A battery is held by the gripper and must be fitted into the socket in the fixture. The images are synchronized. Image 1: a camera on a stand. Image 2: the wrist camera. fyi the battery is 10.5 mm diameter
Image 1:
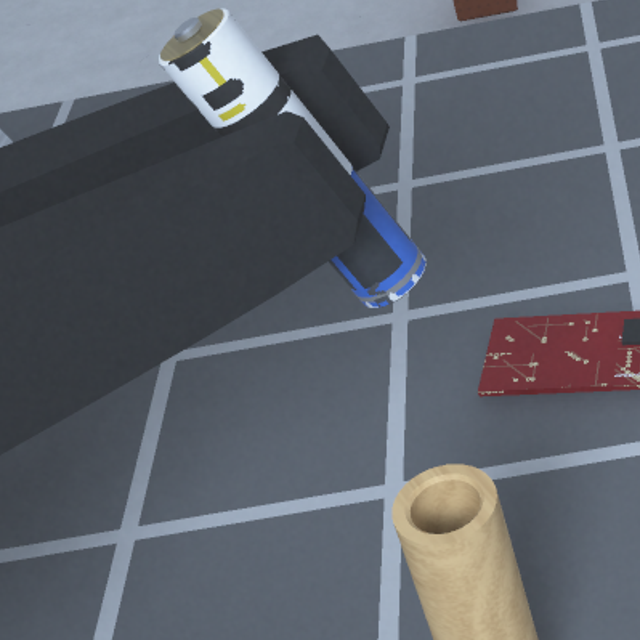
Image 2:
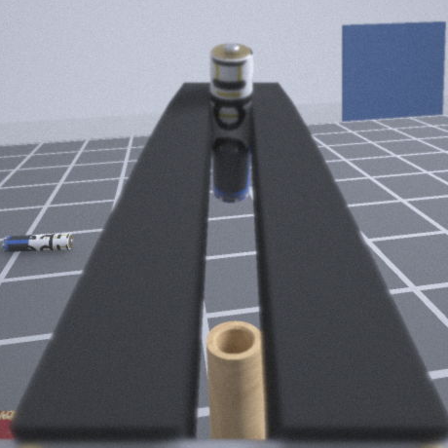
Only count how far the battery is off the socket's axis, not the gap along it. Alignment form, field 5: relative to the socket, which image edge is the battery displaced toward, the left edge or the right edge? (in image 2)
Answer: Right edge
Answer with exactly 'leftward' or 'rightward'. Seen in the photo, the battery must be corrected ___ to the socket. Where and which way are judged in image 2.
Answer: leftward
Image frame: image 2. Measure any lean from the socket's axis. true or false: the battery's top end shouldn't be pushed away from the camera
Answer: false
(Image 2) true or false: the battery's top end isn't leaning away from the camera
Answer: true
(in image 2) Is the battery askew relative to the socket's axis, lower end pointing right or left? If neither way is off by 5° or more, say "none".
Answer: none
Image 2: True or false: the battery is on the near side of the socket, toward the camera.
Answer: False
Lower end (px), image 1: [395, 281]
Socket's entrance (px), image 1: [444, 503]
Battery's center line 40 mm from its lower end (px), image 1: [212, 59]
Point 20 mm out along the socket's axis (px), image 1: [415, 409]
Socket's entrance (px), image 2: [234, 339]
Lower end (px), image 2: [231, 191]
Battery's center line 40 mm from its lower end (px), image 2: [231, 65]
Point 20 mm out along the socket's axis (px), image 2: [232, 275]
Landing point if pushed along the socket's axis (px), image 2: [236, 332]
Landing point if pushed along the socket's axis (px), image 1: [462, 505]
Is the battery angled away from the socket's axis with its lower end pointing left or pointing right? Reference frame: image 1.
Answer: Right
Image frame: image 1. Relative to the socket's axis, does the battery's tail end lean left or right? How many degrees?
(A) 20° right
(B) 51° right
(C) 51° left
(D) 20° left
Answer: D
